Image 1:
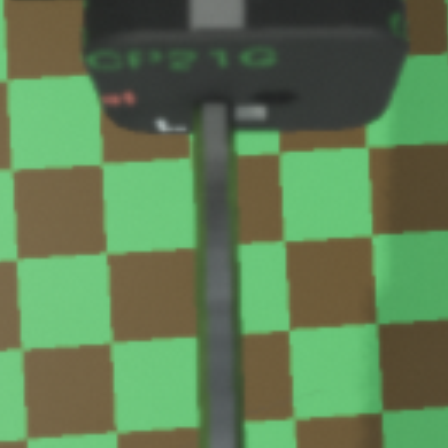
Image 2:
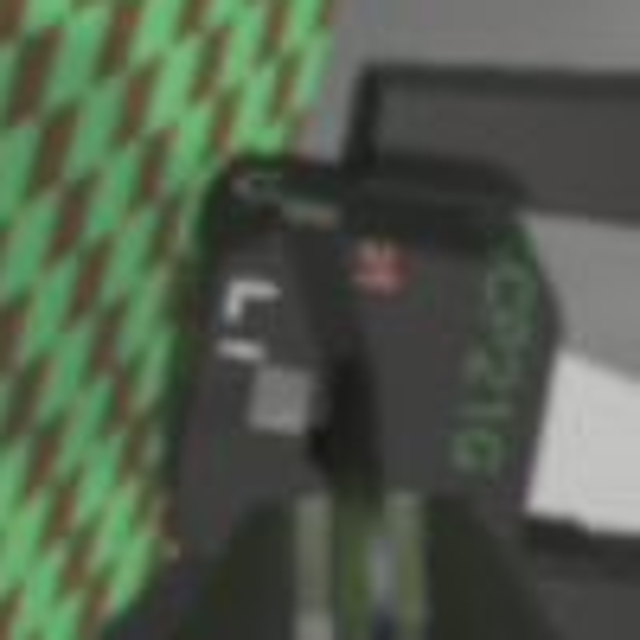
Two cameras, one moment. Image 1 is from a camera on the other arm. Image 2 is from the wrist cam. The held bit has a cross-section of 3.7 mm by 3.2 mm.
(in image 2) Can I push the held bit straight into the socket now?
Not yet. Swing the held bit's tail end 5° right, pivoting on its tip. Twist it 3° counterclockwise, as seen from its tail end. Move the held bit 2 mm left and 5 mm to the far side. Then slide it straight in.
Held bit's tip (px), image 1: [213, 104]
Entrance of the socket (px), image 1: [274, 97]
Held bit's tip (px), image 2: [351, 379]
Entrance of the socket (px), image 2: [333, 447]
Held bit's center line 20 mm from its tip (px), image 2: [357, 508]
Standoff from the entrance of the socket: 1 mm
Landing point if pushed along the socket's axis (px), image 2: [351, 376]
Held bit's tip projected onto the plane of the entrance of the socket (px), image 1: [213, 98]
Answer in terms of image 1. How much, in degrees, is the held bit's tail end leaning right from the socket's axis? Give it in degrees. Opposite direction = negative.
0
